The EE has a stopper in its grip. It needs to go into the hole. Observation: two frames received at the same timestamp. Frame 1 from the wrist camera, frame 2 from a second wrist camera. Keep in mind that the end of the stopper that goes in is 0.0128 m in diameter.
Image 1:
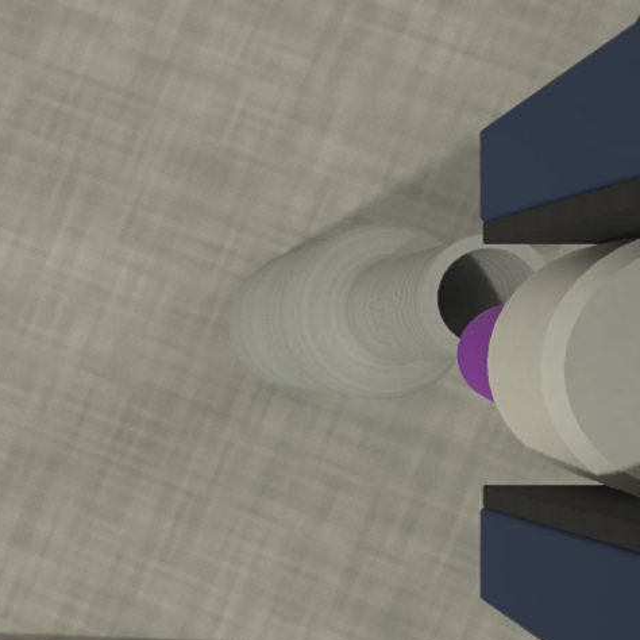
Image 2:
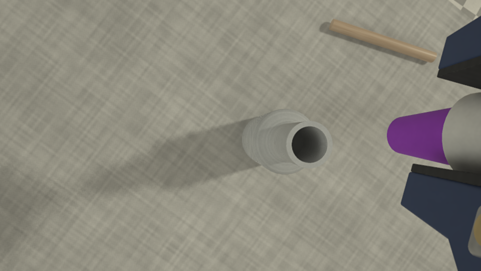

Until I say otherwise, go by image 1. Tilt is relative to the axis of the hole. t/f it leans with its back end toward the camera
true
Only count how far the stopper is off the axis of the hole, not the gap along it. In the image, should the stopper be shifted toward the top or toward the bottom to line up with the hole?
Toward the top
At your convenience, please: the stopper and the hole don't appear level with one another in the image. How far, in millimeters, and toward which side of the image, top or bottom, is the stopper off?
Toward the bottom, 6.7 mm
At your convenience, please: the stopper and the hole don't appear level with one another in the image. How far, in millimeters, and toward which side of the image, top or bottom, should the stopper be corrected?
Toward the top, 6.7 mm
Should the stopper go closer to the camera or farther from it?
Farther
